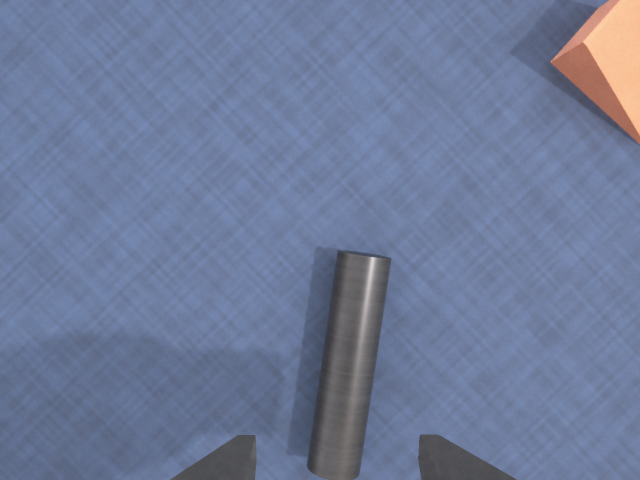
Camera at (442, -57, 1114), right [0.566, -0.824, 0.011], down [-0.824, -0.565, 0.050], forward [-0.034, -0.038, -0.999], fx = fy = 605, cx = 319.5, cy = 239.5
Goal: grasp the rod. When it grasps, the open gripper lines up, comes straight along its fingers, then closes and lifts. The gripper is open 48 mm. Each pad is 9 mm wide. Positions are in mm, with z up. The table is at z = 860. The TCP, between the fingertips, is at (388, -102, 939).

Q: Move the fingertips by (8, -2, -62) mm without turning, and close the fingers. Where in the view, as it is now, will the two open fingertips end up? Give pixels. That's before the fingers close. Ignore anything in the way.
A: (286, 374) and (407, 373)

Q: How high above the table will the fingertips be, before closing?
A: 17 mm

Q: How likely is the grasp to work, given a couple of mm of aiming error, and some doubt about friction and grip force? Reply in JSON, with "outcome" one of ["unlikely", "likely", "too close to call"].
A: {"outcome": "too close to call"}
